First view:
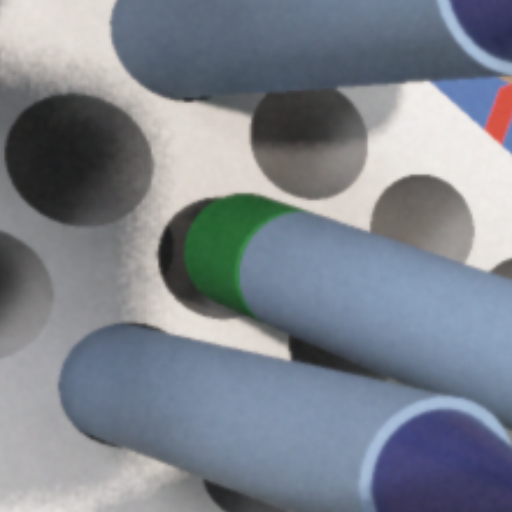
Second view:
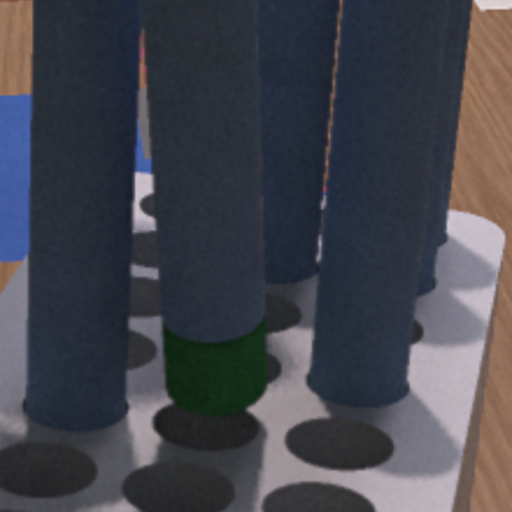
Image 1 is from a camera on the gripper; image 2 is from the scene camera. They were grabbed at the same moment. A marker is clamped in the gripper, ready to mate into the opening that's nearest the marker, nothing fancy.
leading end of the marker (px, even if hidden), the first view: [240, 249]
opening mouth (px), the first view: [223, 258]
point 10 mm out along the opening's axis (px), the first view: [255, 262]
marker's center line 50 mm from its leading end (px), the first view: [476, 339]
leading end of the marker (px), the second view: [216, 389]
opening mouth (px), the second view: [205, 424]
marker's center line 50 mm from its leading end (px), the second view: [202, 93]
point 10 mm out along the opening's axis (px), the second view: [209, 365]
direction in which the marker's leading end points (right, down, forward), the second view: [0.07, 0.79, 0.61]
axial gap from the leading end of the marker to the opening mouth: 5.6 mm
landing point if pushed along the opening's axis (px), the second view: [214, 422]
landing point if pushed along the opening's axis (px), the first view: [222, 247]
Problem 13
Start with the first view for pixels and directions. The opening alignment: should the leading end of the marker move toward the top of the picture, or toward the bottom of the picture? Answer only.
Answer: down
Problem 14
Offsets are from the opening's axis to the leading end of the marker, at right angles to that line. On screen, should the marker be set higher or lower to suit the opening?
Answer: lower
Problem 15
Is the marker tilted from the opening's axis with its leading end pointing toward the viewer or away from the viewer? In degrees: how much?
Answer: toward, 7.2 deg
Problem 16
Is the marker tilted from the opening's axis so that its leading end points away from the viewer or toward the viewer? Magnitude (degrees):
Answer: toward, 7.2 deg
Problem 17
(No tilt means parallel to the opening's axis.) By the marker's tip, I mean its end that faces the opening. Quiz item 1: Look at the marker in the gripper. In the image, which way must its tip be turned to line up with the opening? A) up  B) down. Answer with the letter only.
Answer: B
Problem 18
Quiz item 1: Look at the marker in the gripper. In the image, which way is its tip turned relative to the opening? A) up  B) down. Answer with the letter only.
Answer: A
